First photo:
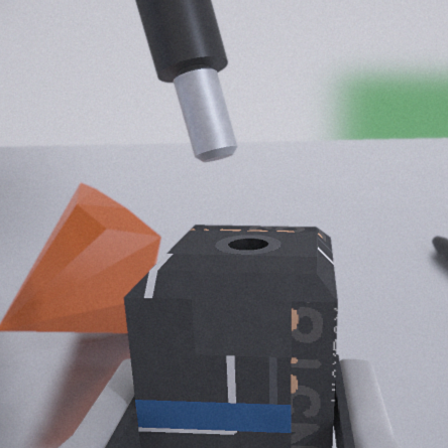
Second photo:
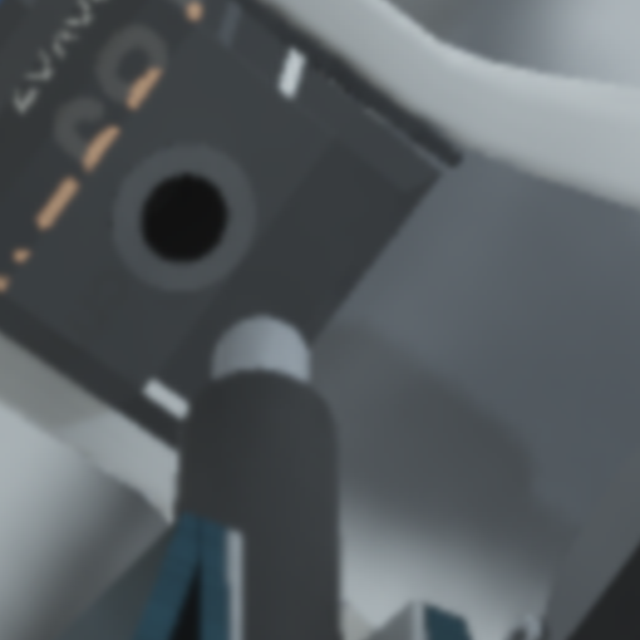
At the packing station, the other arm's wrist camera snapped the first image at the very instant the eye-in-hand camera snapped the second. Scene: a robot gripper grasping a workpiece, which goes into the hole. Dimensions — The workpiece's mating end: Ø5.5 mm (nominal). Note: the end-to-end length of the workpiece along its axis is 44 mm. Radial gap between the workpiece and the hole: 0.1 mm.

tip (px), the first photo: (218, 158)
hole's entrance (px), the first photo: (248, 244)
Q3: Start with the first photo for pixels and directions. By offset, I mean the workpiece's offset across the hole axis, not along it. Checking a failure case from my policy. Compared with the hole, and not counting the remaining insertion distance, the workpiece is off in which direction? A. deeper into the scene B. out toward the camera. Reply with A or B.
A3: B
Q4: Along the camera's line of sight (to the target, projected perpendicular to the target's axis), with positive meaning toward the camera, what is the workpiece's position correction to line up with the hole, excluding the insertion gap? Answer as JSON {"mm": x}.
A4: {"mm": -3.4}
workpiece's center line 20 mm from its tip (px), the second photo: (256, 519)
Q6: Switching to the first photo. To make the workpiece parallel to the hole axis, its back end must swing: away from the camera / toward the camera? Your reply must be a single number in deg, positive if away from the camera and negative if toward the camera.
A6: -13
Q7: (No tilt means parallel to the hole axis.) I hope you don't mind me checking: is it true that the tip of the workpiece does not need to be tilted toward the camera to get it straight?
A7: Yes
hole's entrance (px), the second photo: (184, 218)
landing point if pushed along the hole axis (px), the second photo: (203, 292)
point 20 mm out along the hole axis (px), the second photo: (281, 318)
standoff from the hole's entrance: 12.5 mm
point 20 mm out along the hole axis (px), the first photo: (244, 95)
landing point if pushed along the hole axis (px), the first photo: (222, 252)
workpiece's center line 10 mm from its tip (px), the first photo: (195, 78)
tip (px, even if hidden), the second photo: (261, 355)
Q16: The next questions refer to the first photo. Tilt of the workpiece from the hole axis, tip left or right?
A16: right
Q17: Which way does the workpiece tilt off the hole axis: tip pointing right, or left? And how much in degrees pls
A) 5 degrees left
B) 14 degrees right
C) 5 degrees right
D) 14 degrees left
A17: B
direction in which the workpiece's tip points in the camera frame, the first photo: [0.26, 0.96, 0.10]
